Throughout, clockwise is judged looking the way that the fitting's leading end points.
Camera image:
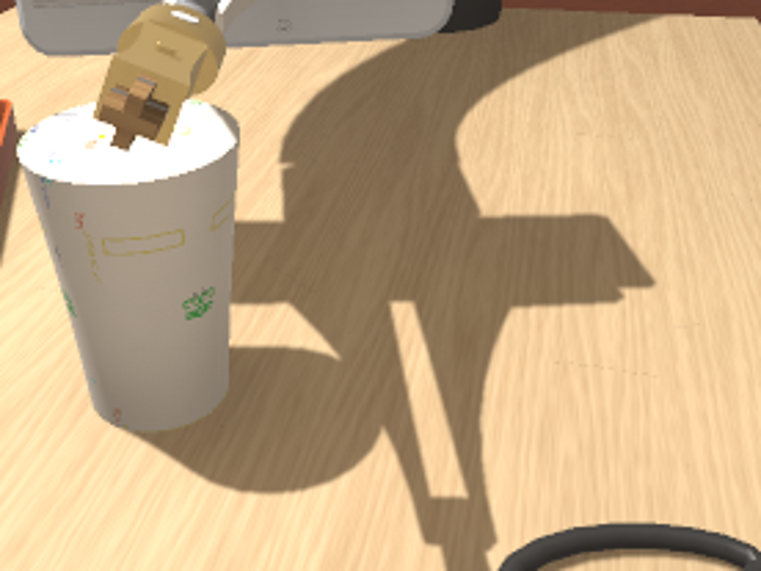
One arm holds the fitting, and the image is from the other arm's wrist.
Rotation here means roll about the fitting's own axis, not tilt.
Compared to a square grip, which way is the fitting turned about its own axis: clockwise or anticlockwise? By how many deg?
25° anticlockwise
